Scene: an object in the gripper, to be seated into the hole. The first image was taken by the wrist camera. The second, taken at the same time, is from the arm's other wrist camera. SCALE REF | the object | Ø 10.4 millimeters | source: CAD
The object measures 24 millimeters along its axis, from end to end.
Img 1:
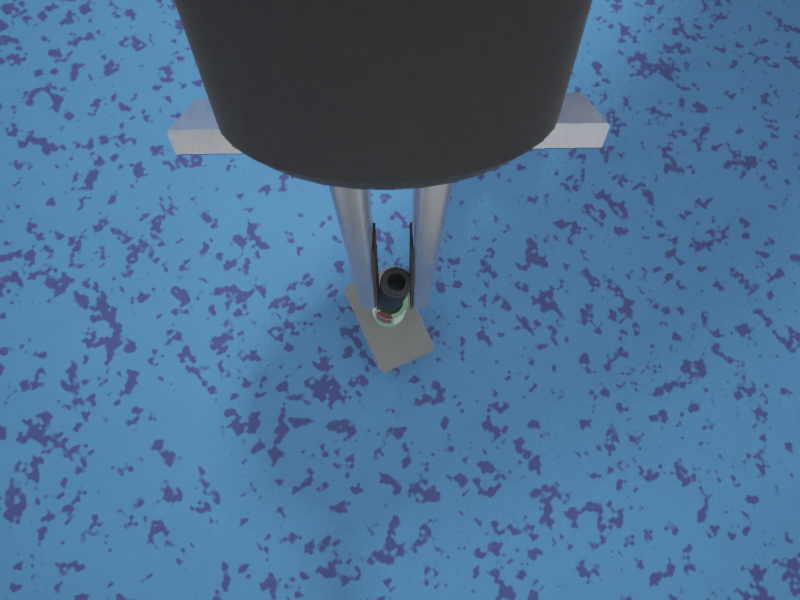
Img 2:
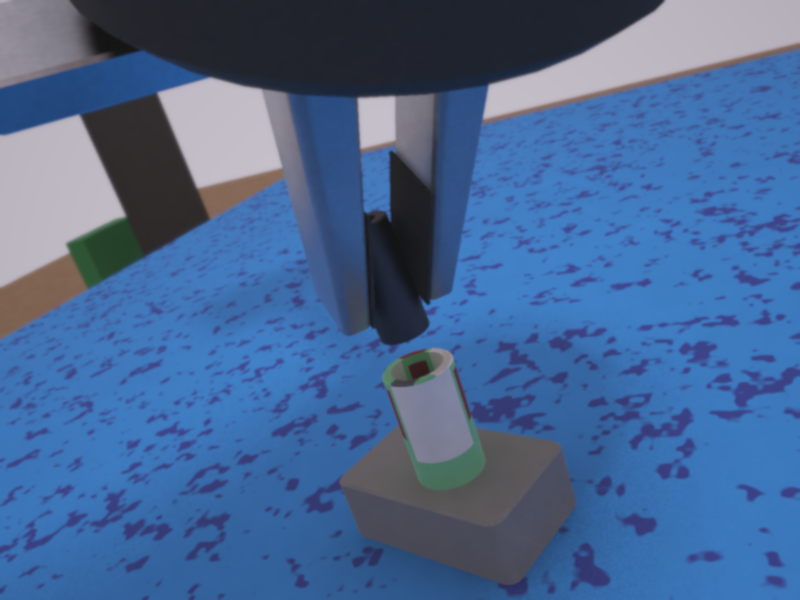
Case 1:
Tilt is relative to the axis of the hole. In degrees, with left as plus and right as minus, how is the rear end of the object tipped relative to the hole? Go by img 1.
-4°
